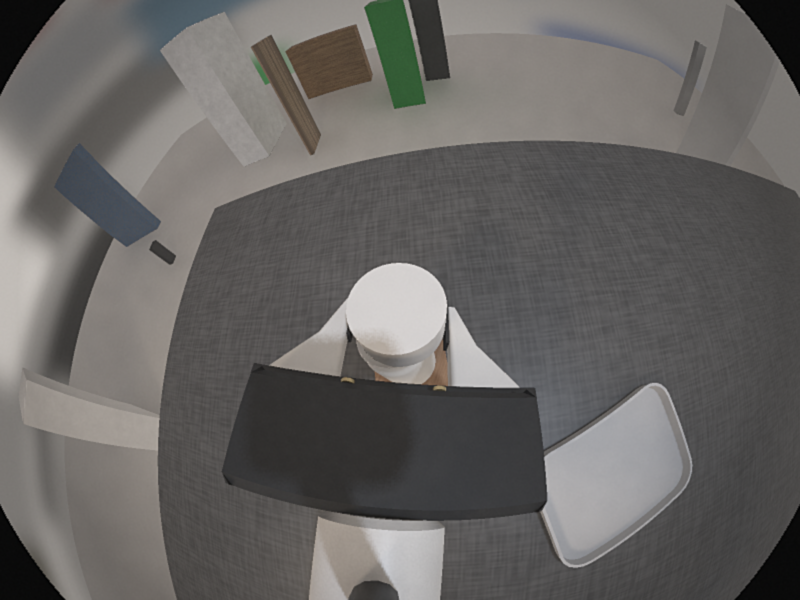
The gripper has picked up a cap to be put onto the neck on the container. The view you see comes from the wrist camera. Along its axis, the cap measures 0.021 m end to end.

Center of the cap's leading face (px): (400, 324)
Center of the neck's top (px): (387, 335)
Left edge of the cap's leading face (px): (357, 325)
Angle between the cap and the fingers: 76°
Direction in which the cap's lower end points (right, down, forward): [0.10, 0.45, 0.88]
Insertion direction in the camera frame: [0.21, 0.41, 0.89]
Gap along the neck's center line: 22.5 mm
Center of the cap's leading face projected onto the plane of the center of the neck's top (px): (408, 337)
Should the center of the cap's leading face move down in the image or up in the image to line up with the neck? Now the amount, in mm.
Up, 1.7 mm
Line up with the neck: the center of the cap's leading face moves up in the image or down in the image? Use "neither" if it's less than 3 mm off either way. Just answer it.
neither
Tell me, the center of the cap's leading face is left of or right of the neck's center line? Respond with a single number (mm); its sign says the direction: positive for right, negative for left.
12.6
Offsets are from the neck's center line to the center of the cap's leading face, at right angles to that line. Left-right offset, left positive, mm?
-12.6 mm
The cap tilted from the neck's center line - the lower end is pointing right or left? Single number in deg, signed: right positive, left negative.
-6
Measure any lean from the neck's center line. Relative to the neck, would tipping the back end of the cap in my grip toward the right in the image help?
No
